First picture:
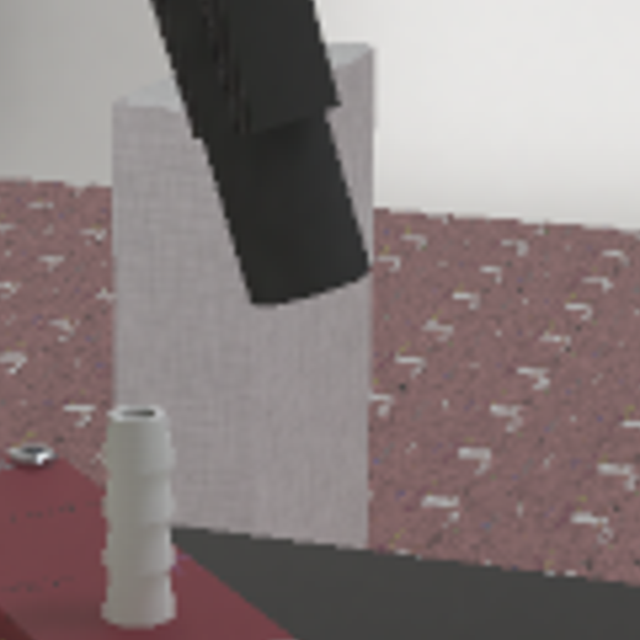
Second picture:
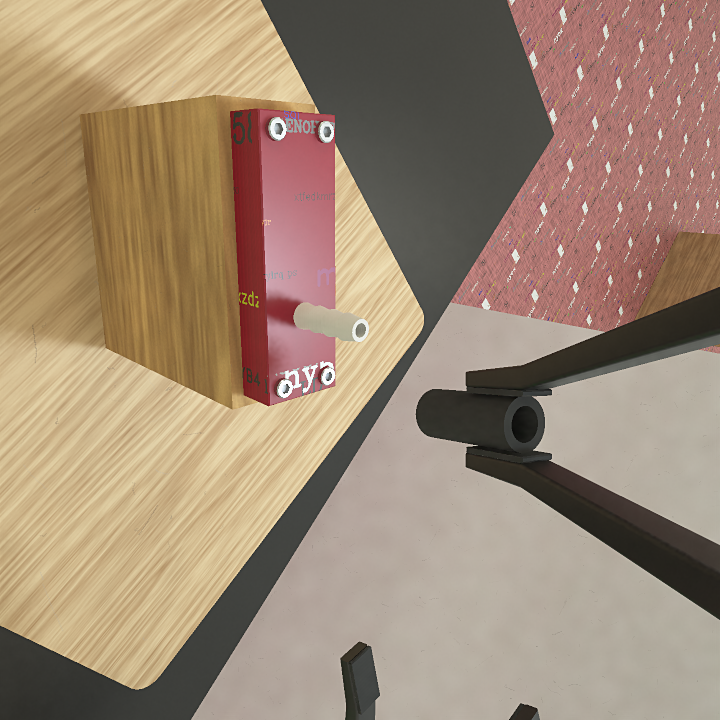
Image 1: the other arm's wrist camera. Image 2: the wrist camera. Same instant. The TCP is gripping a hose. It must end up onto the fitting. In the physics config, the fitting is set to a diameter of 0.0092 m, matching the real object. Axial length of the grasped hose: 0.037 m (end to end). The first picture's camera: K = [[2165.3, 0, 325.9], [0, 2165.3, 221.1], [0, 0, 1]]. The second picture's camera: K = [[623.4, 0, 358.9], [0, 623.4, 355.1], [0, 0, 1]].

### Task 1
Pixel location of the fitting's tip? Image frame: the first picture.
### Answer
x=137, y=413

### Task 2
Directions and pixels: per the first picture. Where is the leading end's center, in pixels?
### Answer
x=311, y=288

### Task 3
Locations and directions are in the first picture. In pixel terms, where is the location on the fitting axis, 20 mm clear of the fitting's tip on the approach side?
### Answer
x=136, y=261

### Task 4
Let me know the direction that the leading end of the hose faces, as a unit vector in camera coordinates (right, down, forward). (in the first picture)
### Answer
[0.28, 0.96, 0.11]

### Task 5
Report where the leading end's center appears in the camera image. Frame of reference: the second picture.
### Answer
x=434, y=413

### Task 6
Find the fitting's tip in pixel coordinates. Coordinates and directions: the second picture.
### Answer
x=360, y=330

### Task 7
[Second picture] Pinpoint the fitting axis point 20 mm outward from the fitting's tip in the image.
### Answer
x=409, y=343

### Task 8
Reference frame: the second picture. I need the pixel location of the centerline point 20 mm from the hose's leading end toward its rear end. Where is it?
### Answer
x=479, y=418

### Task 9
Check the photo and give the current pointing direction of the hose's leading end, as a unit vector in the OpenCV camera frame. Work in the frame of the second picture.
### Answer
[-0.52, 0.00, 0.85]

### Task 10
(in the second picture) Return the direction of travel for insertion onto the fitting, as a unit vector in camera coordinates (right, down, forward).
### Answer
[-0.70, -0.21, 0.69]

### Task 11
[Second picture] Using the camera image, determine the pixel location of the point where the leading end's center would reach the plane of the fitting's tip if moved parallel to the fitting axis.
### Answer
x=385, y=395

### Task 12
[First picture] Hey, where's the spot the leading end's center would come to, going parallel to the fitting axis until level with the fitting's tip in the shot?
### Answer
x=309, y=456

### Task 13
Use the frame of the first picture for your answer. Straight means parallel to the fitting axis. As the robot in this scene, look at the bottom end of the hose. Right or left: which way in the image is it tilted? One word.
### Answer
right

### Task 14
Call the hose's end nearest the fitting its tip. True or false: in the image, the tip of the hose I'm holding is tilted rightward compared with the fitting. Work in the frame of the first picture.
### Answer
True

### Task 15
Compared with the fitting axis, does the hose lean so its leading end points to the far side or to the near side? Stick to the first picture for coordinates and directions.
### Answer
near side

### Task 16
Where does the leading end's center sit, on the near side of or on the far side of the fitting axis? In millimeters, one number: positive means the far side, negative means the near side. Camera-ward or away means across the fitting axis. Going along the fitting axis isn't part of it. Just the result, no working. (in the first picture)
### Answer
-16

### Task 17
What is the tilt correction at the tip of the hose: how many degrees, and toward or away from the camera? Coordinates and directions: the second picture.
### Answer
16° toward the camera

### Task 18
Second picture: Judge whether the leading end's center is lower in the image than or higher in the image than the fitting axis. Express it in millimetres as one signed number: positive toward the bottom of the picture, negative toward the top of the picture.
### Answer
18

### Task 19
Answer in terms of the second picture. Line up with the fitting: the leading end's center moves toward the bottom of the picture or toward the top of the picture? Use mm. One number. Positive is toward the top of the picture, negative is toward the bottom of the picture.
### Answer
18
